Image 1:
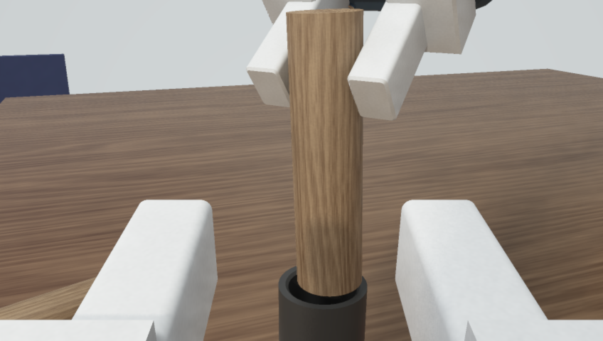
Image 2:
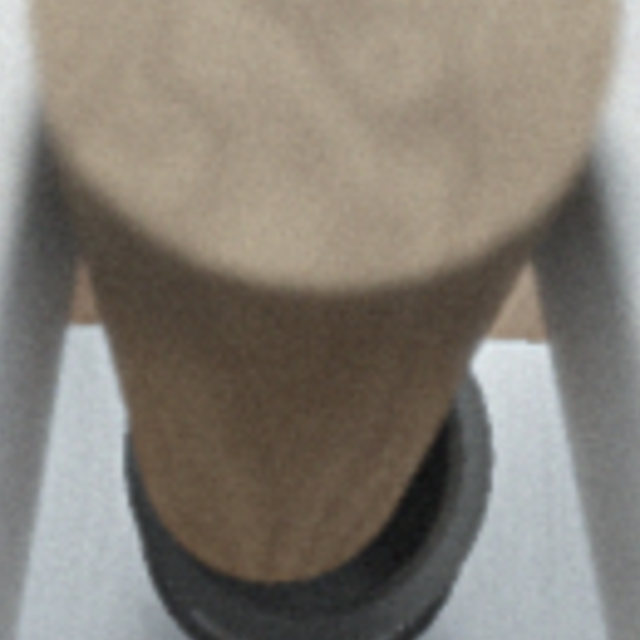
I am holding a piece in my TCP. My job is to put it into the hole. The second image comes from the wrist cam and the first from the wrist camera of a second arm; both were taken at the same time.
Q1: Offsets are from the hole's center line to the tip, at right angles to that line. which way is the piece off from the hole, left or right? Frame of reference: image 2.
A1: left
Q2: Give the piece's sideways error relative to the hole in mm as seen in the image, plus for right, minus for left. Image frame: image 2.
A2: -3.2 mm
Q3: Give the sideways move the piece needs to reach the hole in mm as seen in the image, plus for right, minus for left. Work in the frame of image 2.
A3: +3.2 mm
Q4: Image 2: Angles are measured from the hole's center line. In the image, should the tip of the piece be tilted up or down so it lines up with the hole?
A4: up
